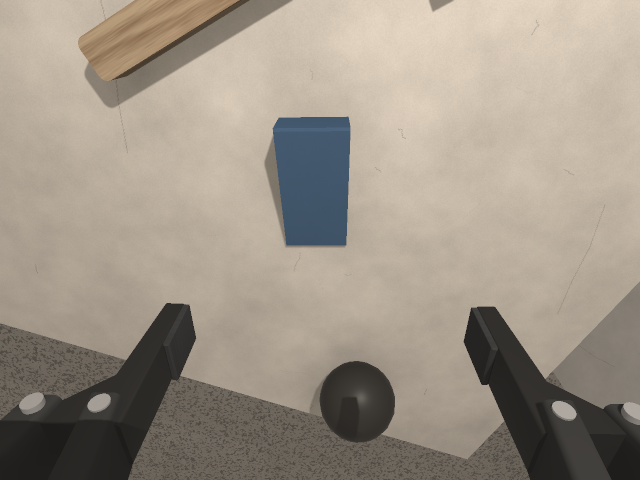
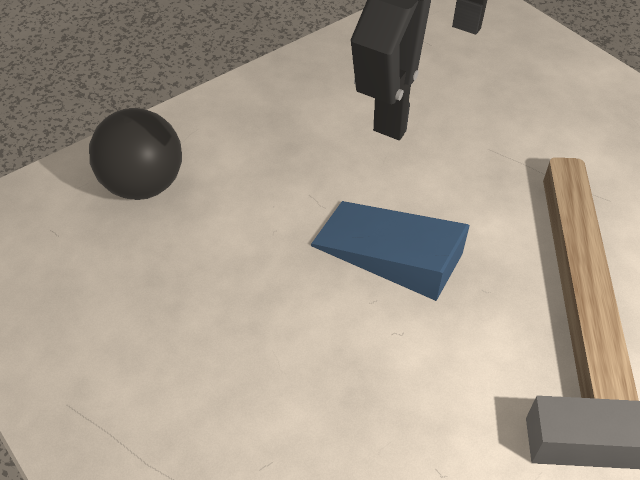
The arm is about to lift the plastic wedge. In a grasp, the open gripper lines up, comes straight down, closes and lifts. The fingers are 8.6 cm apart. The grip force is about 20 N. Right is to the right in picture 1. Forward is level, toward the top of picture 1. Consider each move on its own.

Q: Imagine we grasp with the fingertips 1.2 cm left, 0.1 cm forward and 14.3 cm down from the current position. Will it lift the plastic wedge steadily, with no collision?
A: Yes

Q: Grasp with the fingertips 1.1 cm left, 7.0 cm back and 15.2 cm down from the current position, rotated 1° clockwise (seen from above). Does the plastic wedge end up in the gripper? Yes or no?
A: No

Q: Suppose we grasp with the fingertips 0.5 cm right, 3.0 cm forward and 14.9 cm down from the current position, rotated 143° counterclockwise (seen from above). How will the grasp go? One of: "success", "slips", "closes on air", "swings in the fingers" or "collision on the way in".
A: slips

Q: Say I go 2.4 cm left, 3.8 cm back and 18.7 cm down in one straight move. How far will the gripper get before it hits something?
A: About 16.7 cm

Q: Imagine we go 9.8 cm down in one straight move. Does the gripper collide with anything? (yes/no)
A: no

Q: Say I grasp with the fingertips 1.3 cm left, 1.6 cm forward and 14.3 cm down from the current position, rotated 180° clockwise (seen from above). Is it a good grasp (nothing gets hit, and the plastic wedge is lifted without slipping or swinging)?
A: Yes

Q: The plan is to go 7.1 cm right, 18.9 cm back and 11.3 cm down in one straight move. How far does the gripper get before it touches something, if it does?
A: About 21.2 cm

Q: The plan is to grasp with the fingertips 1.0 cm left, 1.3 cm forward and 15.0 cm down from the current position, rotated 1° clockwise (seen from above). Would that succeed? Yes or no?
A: Yes

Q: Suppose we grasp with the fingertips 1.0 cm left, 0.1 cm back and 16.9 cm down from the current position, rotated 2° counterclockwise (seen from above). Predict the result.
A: A finger hits the table on the way in.

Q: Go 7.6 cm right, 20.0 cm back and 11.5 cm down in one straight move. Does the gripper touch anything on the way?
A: Yes.

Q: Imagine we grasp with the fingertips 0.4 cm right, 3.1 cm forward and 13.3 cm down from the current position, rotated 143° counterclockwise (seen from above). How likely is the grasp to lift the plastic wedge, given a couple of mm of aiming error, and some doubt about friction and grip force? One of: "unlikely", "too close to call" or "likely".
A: unlikely

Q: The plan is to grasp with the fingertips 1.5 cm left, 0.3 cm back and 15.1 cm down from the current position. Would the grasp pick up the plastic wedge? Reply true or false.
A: true

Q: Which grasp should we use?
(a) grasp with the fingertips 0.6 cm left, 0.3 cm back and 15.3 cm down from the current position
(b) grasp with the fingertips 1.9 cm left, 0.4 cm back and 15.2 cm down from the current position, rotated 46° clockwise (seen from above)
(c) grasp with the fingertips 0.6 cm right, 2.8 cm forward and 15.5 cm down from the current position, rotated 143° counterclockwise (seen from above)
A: (a)
